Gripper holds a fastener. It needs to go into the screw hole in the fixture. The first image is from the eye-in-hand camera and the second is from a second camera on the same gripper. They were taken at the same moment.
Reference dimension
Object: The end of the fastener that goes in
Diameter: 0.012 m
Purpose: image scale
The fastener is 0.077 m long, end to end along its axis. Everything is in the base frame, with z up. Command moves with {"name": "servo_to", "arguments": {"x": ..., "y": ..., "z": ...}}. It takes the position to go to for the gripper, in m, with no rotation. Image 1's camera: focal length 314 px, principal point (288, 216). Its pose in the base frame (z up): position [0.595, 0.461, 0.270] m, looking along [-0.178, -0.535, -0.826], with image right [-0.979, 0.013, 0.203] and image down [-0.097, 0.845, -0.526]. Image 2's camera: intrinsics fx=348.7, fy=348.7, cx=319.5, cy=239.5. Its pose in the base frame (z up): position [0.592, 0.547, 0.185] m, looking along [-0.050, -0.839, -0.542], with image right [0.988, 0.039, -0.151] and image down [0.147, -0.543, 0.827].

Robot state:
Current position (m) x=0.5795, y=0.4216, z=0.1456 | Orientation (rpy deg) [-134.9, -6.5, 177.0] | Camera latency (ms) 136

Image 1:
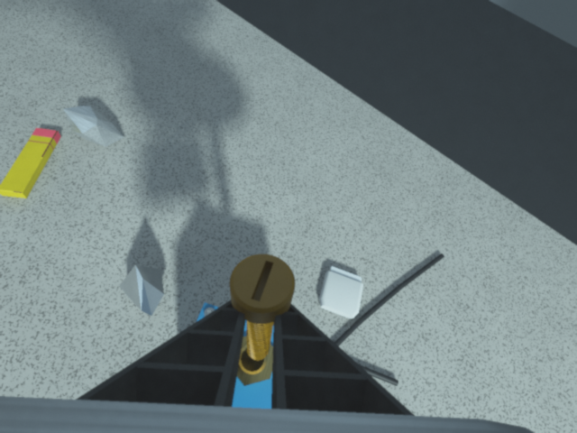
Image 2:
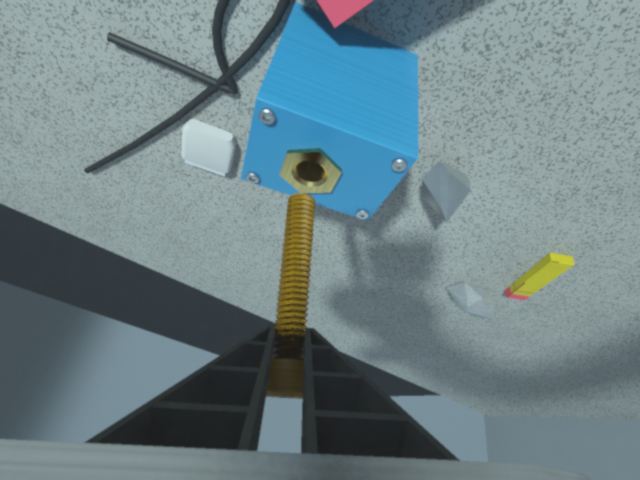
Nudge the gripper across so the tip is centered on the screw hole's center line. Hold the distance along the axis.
{"name": "servo_to", "arguments": {"x": 0.5807, "y": 0.4243, "z": 0.1456}}
